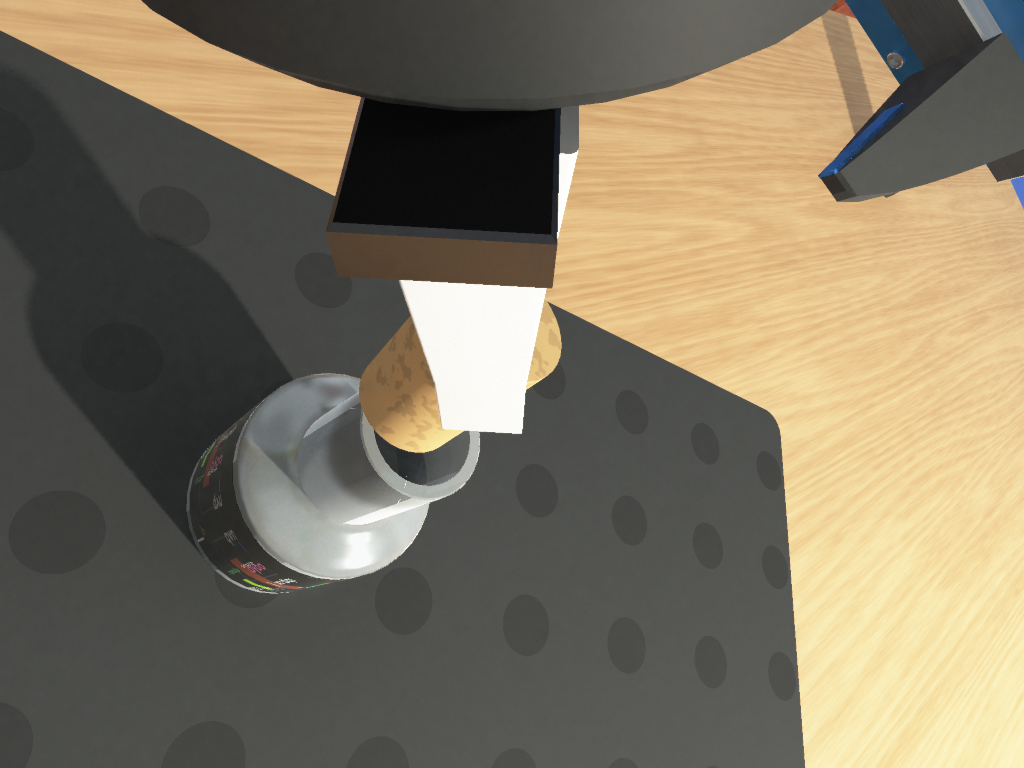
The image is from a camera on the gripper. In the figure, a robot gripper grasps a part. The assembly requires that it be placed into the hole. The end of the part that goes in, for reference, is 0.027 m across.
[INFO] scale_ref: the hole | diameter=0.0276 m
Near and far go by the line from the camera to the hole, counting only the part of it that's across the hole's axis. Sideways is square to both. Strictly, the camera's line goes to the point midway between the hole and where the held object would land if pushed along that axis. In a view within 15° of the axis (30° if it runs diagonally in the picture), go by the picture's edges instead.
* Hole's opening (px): (423, 431)
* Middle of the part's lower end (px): (408, 402)
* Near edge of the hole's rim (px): (381, 454)
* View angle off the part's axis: 40°
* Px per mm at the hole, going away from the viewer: 3.3
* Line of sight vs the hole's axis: 34°
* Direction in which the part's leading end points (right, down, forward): [-0.58, 0.45, 0.68]
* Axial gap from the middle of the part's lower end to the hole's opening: 9.6 mm
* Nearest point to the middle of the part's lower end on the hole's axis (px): (444, 421)
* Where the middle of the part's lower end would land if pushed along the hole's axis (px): (389, 413)

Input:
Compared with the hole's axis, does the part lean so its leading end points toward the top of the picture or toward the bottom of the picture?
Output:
Down

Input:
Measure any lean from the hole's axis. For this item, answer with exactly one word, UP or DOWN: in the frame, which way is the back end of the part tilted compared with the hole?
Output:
UP

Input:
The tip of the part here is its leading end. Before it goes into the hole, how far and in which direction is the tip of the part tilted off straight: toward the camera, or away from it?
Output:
6° toward the camera

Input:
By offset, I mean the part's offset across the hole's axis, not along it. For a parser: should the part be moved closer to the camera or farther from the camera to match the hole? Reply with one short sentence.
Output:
It should be moved farther from the camera.

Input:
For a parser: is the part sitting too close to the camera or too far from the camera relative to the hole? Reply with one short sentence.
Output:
It is too close to the camera.
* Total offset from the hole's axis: 10.2 mm
